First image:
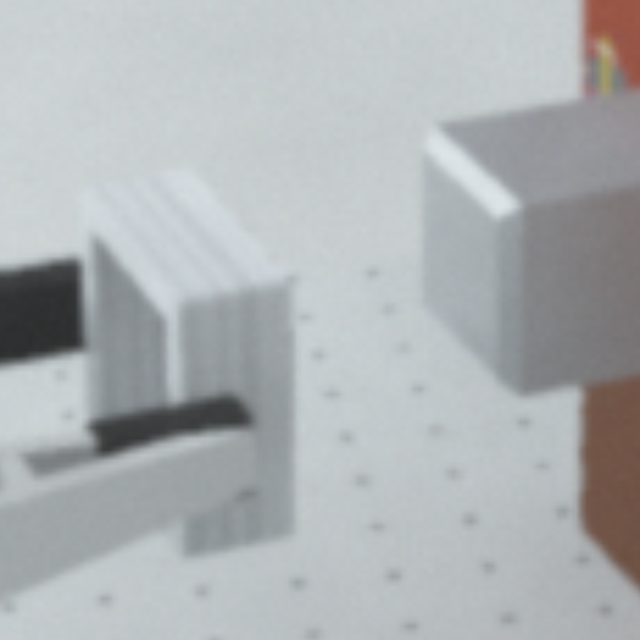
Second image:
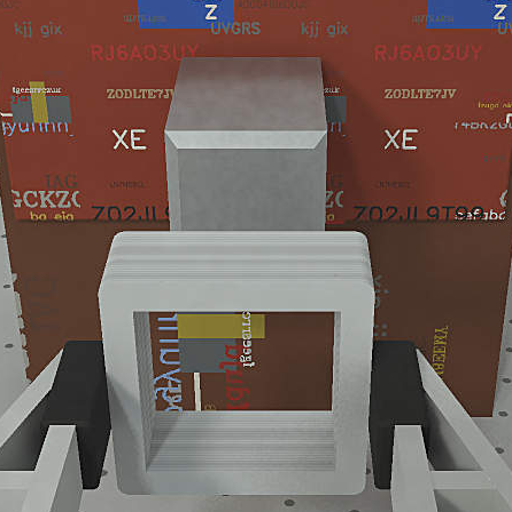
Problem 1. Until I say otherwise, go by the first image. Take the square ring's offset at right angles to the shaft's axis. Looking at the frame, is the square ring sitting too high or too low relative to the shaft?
Too low

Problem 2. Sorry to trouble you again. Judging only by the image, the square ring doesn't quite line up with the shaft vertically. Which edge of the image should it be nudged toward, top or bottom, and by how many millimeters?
Top, 5.1 mm

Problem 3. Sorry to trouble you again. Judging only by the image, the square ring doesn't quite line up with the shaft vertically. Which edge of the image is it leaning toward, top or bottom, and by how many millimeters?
Bottom, 5.1 mm

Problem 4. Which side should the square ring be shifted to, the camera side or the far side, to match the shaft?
The camera side, 2.8 mm.

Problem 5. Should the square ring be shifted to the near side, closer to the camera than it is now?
Yes

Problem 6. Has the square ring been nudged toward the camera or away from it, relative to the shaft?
Away from it
